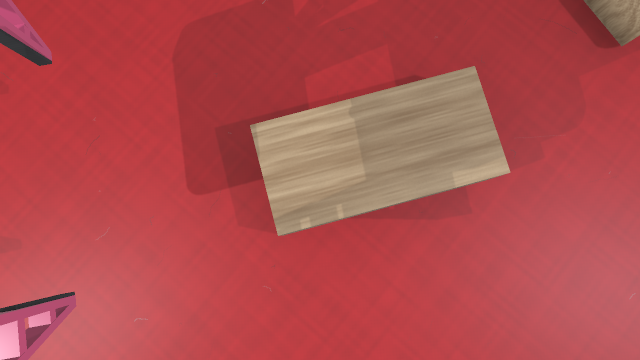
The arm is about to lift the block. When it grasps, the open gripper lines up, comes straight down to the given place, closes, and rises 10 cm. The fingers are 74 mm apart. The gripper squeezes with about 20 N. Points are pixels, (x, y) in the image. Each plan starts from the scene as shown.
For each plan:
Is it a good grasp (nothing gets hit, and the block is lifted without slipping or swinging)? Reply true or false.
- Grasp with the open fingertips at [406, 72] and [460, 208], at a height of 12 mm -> true
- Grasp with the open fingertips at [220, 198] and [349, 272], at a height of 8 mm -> false
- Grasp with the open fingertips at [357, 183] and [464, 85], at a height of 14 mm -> false
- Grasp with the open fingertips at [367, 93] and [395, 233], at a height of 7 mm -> true
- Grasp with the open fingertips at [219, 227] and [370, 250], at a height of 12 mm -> false
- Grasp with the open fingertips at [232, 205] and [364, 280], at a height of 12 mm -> false
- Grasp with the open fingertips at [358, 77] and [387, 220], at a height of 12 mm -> true
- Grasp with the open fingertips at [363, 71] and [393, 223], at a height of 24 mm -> true
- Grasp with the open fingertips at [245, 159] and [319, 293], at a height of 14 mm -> false
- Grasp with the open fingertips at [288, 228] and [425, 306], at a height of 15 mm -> false
